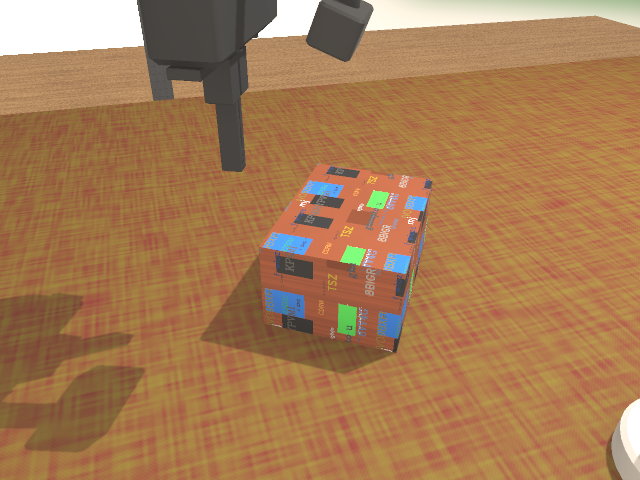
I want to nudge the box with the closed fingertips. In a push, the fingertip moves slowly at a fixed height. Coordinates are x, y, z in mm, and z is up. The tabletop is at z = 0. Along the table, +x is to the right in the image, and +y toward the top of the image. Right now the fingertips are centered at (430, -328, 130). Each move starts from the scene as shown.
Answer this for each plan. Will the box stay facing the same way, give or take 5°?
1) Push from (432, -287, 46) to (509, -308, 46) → No
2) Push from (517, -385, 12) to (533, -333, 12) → No
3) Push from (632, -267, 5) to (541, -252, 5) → No
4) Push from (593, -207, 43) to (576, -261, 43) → No
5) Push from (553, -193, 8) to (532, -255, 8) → Yes
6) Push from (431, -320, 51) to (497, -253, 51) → No
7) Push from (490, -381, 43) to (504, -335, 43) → Yes
